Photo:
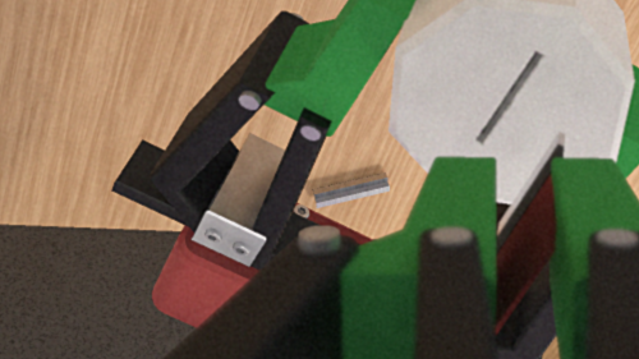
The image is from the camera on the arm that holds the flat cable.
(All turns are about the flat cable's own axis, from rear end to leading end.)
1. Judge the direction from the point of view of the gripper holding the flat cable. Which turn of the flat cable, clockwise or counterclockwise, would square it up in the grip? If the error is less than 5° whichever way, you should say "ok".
counterclockwise

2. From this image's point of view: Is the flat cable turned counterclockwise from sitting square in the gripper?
no

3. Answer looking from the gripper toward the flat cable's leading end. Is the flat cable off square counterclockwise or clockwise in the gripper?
clockwise
